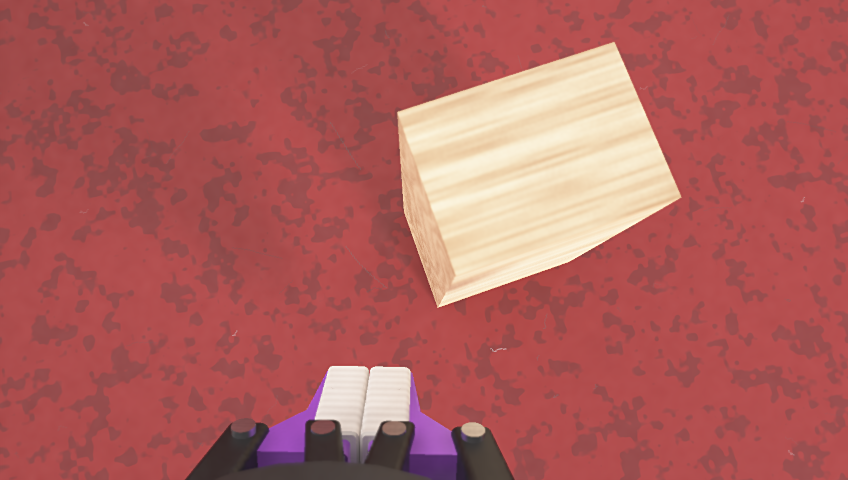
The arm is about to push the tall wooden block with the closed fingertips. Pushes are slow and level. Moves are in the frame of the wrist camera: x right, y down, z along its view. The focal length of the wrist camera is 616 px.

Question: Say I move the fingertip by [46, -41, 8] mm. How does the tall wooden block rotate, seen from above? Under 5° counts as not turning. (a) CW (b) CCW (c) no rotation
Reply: b
